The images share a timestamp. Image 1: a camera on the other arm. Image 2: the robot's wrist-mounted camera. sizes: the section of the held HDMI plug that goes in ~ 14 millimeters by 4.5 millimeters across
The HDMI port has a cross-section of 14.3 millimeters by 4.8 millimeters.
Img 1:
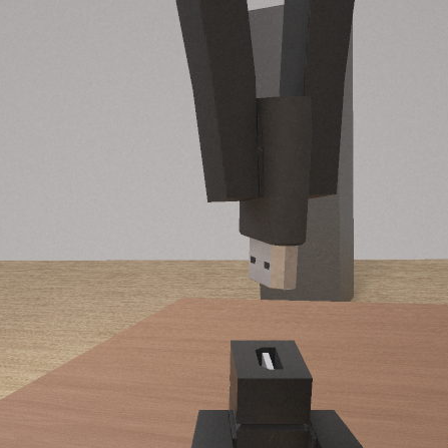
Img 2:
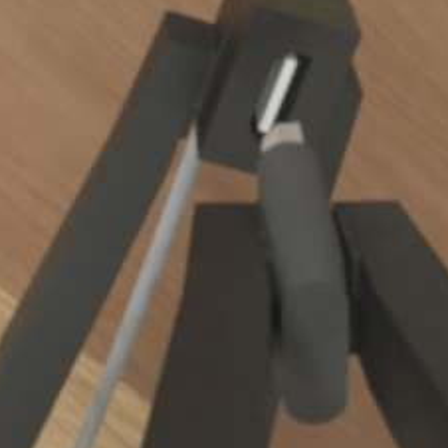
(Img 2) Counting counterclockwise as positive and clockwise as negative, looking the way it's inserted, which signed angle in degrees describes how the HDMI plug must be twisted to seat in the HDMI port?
-20.9°

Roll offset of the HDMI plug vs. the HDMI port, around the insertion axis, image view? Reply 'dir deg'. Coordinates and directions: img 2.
ccw 20.9

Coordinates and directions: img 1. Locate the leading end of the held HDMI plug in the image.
x=268, y=282

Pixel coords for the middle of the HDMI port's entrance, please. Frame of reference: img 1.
x=268, y=357

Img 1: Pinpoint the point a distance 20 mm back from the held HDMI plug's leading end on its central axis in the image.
x=273, y=181

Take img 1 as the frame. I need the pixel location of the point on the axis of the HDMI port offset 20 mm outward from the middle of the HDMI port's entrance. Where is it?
x=272, y=265

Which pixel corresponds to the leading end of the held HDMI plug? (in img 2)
x=281, y=172

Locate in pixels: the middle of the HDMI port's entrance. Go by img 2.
x=277, y=99

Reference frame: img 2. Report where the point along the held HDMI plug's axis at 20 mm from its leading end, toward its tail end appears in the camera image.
x=299, y=266

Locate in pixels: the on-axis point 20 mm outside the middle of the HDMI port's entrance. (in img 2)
x=293, y=176

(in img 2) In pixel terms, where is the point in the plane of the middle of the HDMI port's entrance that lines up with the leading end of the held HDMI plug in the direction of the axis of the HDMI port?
x=268, y=107

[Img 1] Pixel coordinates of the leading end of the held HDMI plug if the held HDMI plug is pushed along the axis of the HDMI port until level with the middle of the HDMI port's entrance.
x=265, y=360

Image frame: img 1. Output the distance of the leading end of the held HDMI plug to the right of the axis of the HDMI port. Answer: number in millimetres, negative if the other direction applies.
-1
